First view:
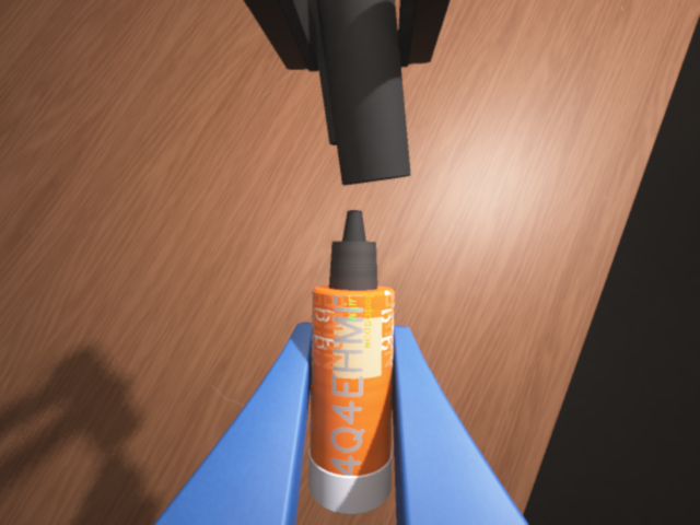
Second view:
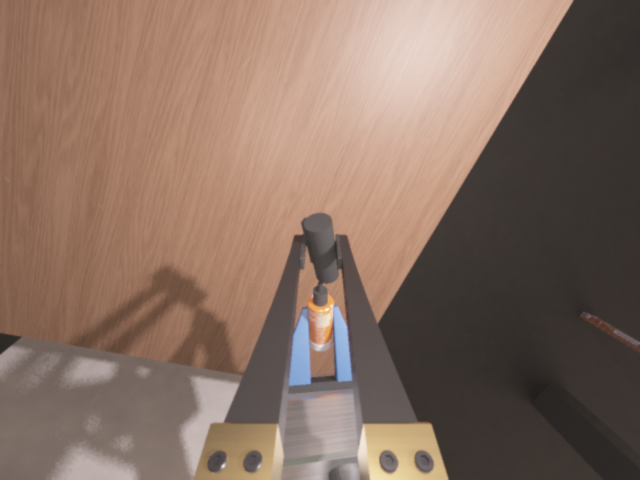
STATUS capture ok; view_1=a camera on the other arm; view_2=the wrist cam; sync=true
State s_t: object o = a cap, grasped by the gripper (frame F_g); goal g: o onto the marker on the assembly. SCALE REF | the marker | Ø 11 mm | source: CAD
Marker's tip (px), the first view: [354, 211]
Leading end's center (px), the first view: [376, 180]
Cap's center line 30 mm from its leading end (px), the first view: [358, 28]
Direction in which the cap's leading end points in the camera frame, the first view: [0.14, 0.96, 0.23]
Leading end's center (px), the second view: [327, 274]
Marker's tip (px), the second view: [320, 282]
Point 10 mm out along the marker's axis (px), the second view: [320, 270]
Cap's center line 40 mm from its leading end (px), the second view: [319, 230]
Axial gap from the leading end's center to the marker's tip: 6.7 mm
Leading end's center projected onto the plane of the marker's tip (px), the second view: [327, 282]
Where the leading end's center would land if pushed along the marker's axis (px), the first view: [375, 211]
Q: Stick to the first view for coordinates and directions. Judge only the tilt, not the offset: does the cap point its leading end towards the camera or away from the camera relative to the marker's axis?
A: Away
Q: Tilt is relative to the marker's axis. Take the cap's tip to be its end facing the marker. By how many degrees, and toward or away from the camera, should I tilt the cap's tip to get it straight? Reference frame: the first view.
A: 13 degrees, toward the camera.
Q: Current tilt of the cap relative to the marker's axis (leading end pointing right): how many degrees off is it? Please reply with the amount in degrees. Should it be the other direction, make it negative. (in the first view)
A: 8
